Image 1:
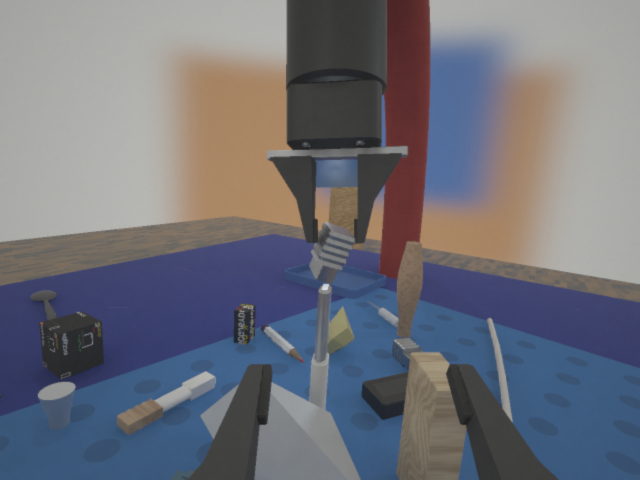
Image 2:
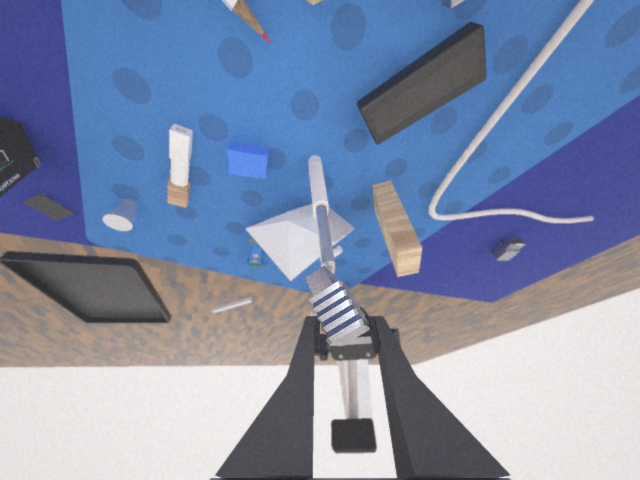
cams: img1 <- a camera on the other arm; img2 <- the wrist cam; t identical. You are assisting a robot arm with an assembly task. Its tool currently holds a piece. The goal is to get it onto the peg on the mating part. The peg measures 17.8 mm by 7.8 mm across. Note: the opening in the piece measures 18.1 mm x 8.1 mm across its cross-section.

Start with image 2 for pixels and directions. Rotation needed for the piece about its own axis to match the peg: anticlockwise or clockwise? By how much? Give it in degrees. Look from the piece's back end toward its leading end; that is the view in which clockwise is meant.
Clockwise, 24.7 degrees

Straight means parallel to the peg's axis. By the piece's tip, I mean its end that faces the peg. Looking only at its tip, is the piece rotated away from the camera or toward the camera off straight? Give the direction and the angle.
Toward the camera, 3.7°

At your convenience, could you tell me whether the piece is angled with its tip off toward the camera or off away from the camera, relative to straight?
Toward

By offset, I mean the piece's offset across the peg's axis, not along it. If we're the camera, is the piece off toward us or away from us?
toward us

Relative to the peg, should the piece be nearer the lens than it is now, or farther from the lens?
Farther

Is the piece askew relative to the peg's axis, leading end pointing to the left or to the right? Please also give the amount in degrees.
Left, 18.9 degrees

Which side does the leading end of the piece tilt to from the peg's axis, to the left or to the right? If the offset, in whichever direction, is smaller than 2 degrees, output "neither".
Left

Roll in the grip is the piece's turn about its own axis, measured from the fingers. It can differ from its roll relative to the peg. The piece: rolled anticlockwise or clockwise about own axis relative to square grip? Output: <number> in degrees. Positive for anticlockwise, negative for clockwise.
24.1

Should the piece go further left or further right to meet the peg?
right

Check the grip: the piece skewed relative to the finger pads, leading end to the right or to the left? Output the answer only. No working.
Left
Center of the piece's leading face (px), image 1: (320, 274)
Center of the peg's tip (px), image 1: (325, 286)
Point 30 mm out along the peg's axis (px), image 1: (328, 243)
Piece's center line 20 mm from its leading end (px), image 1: (331, 249)
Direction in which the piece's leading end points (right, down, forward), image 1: [-0.38, 0.89, 0.26]
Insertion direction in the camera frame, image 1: [-0.06, 0.98, 0.20]
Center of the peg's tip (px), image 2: (328, 271)
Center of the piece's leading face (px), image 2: (322, 277)
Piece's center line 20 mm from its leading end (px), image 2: (338, 309)
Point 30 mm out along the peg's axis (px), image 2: (335, 321)
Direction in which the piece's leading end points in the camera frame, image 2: [-0.41, -0.73, 0.55]
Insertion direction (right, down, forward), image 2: [-0.09, -0.77, 0.63]
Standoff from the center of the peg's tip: 6.5 mm
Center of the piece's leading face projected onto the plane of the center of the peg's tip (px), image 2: (321, 267)
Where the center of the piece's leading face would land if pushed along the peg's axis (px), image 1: (319, 283)

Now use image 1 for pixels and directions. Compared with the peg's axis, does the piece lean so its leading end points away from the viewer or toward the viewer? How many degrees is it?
Away, 4.5 degrees

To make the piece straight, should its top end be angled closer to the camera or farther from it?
It should be angled farther from the camera.

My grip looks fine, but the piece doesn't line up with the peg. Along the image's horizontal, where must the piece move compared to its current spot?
To the right of it.

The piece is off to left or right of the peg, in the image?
Left
